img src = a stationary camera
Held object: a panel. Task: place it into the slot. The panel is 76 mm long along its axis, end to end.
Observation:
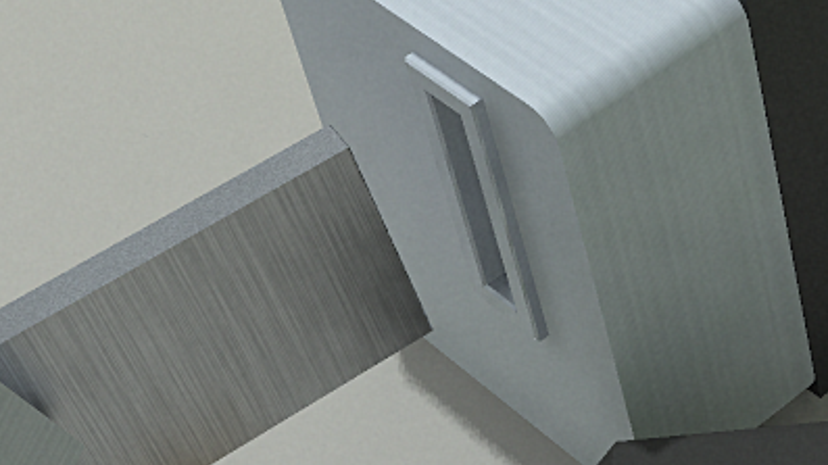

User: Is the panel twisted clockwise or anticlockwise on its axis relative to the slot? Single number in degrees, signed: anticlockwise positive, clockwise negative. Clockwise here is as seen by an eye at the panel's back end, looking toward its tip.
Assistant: 2
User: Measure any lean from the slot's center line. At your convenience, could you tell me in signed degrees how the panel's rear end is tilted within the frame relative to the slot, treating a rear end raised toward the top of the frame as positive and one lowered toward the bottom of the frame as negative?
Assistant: +3°
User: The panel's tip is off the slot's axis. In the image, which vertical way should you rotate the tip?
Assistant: Up
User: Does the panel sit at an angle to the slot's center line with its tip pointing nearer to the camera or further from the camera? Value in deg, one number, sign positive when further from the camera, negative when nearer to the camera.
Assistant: -10
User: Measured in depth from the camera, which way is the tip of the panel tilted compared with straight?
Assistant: Toward the camera
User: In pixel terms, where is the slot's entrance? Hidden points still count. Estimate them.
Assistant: (472,204)
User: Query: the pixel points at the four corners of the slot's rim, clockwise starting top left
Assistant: (427,93), (459,116), (515,309), (484,286)
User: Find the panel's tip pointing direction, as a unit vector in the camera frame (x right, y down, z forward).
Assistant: [0.79, -0.48, 0.38]
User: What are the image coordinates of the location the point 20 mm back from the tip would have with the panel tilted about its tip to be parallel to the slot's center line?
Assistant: (259,311)
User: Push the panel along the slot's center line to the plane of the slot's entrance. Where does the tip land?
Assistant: (458,180)
